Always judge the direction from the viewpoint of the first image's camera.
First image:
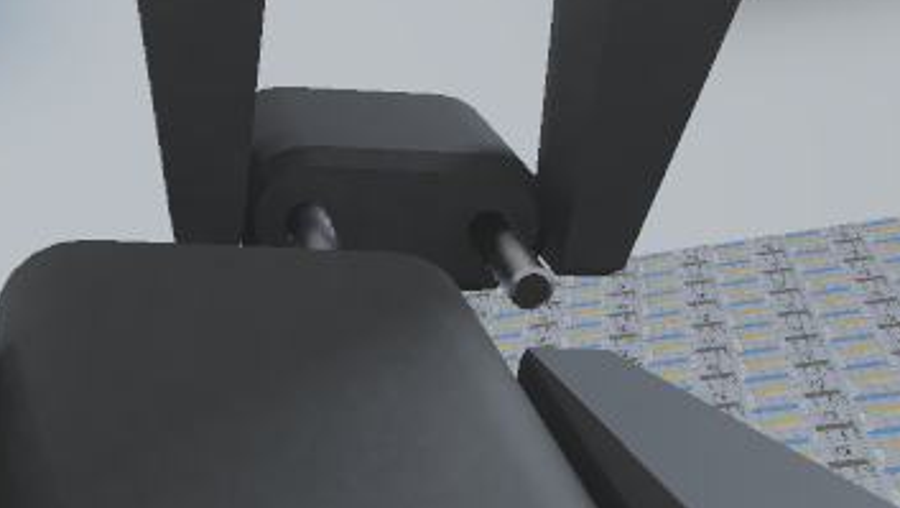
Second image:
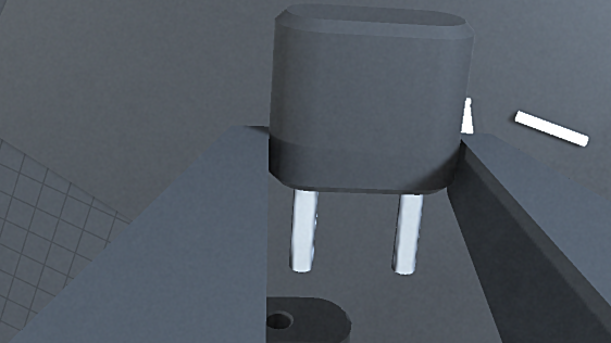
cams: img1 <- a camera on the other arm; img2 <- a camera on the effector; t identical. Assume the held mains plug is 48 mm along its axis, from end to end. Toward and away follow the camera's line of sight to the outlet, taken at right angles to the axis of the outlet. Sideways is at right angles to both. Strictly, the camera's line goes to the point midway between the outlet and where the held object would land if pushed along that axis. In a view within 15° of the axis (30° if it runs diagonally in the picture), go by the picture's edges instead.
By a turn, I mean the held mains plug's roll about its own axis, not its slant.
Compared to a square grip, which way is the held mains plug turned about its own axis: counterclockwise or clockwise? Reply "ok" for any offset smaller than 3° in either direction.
ok
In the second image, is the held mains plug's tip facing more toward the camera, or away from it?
Away
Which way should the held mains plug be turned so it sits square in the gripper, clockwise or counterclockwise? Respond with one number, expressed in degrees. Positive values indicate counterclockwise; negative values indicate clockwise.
0
